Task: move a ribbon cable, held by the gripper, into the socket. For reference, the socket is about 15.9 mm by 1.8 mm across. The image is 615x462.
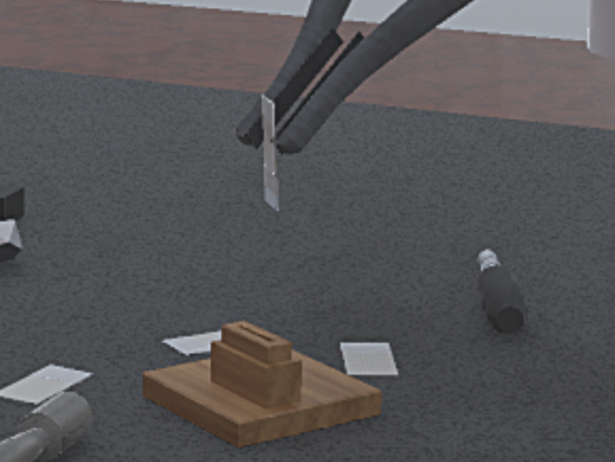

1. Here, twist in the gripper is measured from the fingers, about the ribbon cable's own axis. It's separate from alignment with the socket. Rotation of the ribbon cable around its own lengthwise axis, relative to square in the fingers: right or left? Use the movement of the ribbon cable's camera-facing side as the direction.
Left
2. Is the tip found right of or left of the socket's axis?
Right
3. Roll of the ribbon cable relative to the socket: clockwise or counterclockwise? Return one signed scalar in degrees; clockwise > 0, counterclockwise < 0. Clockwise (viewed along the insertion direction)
24
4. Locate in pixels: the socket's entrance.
(256, 333)
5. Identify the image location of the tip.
(271, 205)
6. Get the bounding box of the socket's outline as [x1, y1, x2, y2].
[236, 324, 276, 341]
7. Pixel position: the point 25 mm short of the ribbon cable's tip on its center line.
(268, 113)
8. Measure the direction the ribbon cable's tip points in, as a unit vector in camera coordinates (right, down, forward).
[0.04, 0.99, 0.13]
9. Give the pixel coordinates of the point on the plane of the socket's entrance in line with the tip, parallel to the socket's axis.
(268, 329)
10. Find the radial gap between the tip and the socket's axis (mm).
4.7 mm
